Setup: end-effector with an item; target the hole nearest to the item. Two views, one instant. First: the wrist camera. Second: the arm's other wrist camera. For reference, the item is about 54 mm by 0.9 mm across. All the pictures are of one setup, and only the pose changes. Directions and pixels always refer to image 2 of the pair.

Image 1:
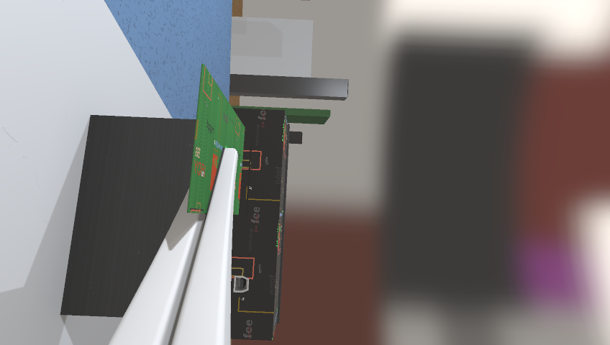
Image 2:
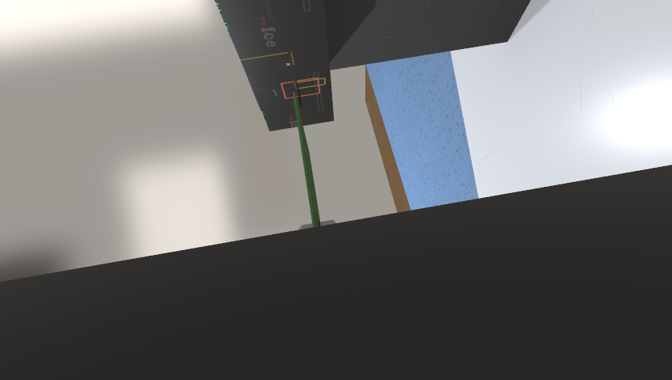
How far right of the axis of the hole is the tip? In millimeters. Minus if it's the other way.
0.0
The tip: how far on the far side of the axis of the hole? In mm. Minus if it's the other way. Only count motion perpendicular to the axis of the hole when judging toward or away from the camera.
0.0
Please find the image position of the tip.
(302, 126)
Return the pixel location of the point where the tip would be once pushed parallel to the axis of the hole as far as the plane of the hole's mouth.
(294, 75)
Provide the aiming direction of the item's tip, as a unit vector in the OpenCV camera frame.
[-0.17, -0.92, 0.36]
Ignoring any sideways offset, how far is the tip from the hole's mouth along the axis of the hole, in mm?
29.3 mm

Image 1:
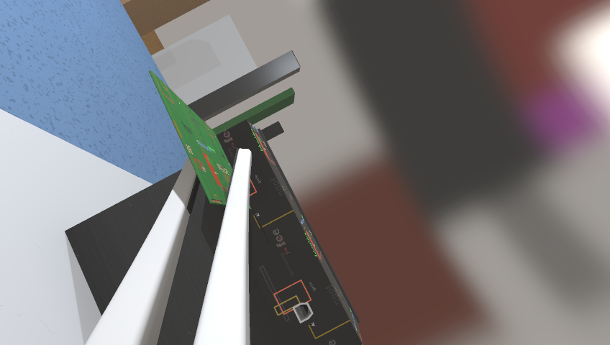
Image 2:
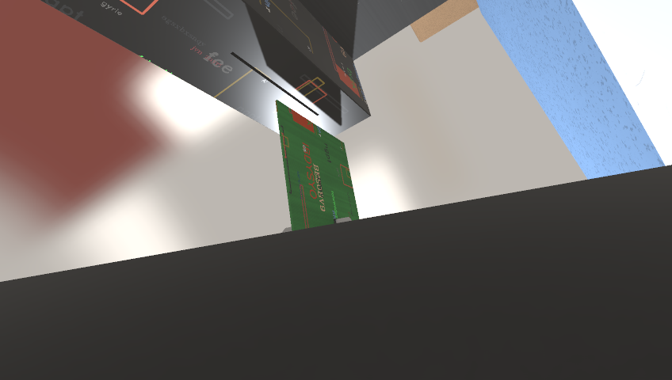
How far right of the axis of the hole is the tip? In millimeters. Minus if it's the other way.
10.8
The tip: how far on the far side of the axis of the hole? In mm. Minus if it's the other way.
20.7
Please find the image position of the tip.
(314, 124)
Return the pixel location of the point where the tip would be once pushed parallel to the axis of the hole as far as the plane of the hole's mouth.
(311, 113)
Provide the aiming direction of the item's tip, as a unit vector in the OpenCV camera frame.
[-0.17, -0.92, 0.36]
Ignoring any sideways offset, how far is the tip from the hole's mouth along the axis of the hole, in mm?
6.5 mm

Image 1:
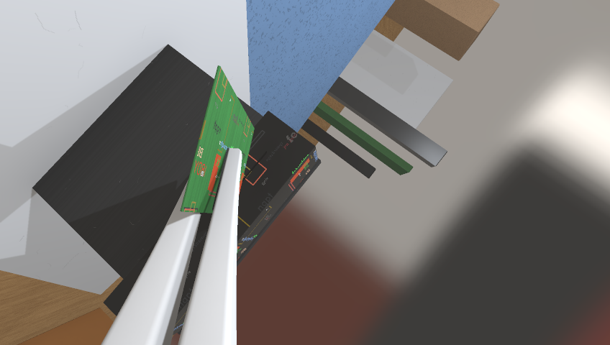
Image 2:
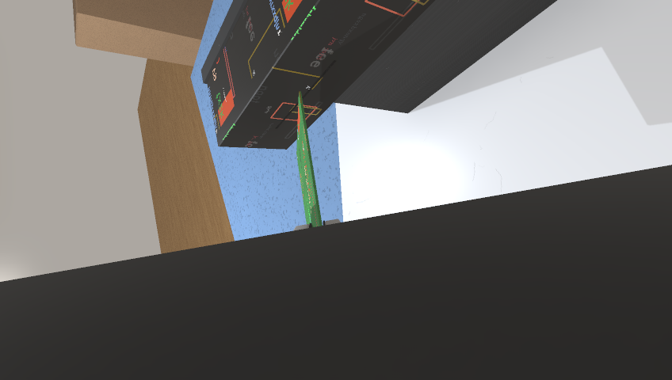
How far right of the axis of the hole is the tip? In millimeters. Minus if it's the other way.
-4.9
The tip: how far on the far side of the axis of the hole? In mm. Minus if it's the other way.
6.9
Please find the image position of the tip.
(298, 126)
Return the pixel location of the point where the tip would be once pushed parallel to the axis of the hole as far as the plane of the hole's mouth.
(293, 108)
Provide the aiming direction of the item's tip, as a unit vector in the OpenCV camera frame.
[-0.17, -0.92, 0.36]
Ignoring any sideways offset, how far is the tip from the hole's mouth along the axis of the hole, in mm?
9.7 mm
